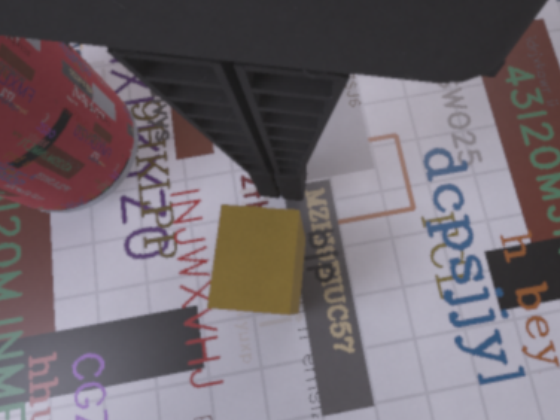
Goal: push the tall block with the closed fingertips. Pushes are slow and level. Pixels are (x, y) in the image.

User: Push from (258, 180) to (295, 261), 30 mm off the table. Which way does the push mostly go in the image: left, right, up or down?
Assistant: down

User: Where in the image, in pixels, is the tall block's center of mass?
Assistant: (265, 267)

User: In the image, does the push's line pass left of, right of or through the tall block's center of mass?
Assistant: Right of it

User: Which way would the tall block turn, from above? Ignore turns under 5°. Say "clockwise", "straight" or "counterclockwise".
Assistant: clockwise
